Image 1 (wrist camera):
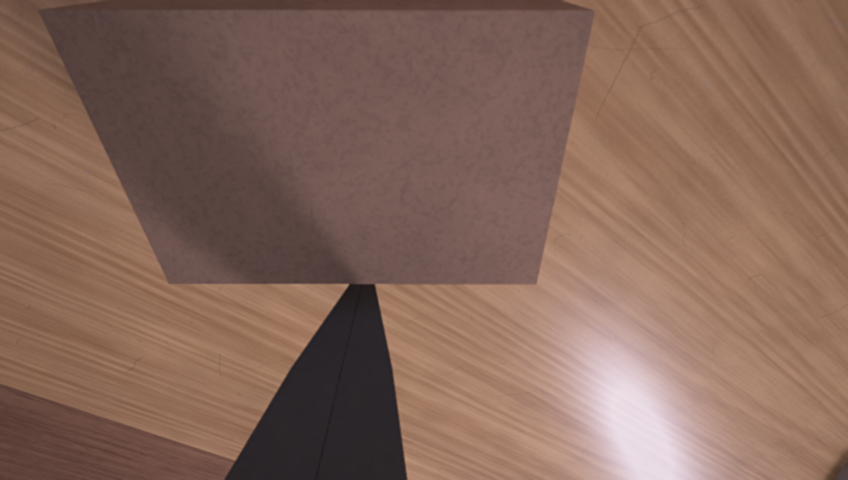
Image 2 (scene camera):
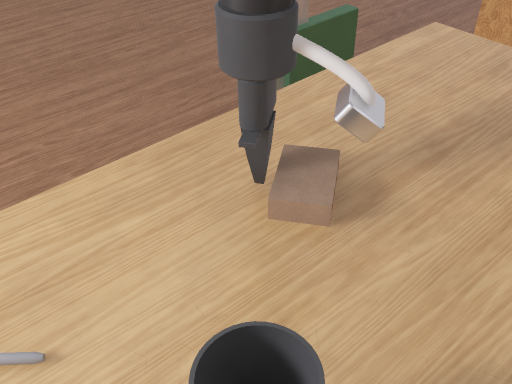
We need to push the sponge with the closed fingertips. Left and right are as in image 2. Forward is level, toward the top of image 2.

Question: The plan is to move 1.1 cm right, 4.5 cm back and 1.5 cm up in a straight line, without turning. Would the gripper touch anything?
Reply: Yes.
